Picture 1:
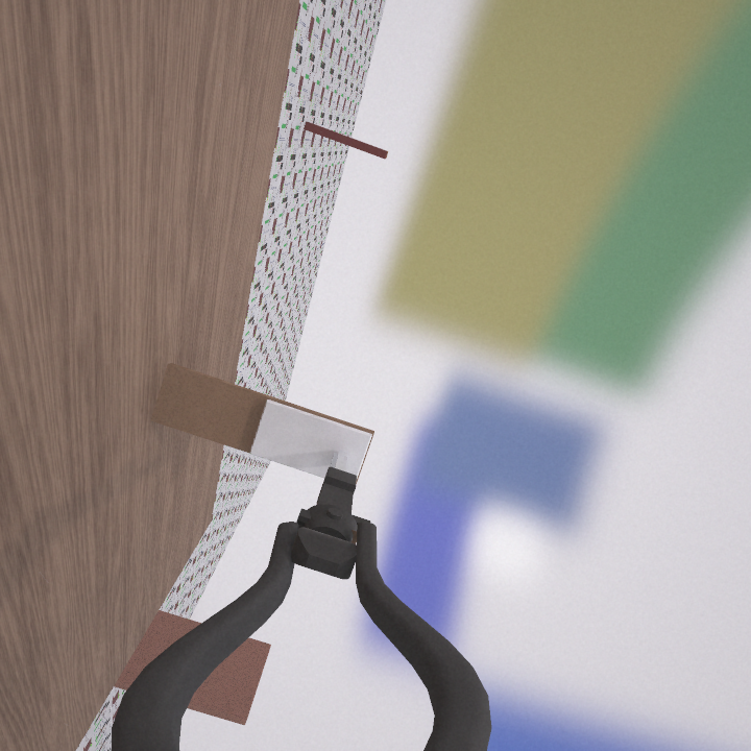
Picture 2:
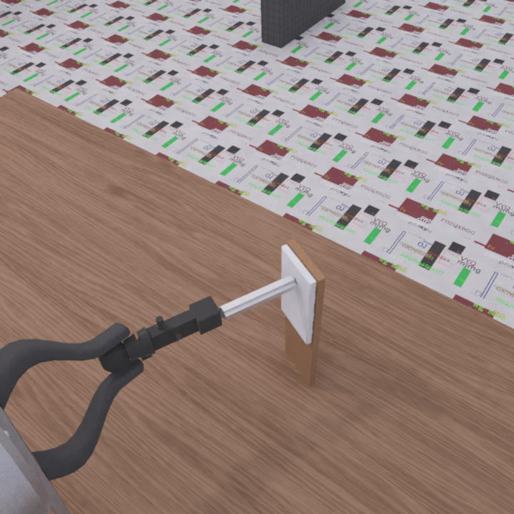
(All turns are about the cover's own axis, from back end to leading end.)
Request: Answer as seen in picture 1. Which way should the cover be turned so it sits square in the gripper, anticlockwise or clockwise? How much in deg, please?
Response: 19° anticlockwise
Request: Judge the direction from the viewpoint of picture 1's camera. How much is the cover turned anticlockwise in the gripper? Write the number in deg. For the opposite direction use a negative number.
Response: -19
